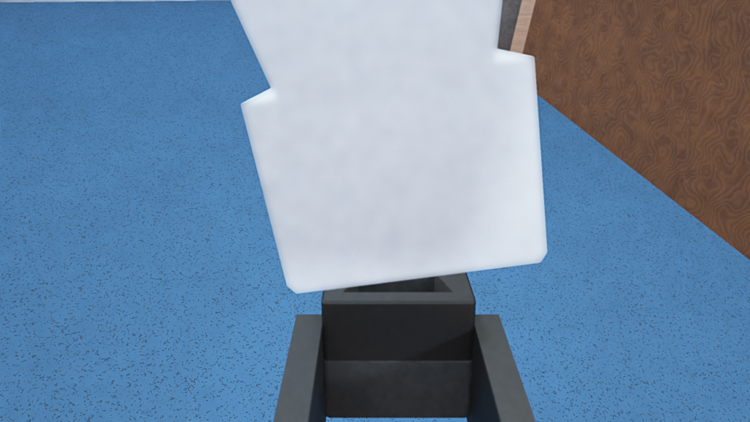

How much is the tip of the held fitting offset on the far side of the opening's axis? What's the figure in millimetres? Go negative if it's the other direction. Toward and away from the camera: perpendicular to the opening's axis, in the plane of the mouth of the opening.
-59.9
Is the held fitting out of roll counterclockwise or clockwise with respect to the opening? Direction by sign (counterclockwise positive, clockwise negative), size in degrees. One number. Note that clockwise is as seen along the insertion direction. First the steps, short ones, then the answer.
Across its leading end, its midline runs from [305, 270] to [528, 241]
Matched to the opening, that would run from [304, 273] to [527, 239]
So it's rolled about 3° clockwise
Final answer: -3
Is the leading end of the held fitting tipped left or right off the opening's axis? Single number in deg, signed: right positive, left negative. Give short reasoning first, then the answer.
Leading end at [414, 256]
10 mm back along its center line: [393, 125]
If it were straight, that would be at [418, 121]
The difference has a component of 24.1 px left
At about 14.81 px/mm, that's 24.1 / 14.81 = 1.6 mm
Its tail end leans asin(1.6 / 10) = 9° that way, so its leading end points right
Final answer: +9
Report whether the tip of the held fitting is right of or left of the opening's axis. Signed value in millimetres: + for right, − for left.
+1.8
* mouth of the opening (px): [397, 282]
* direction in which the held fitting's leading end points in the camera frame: [0.17, 0.91, 0.38]
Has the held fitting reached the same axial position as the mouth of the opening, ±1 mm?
no
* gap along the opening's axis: 30.8 mm
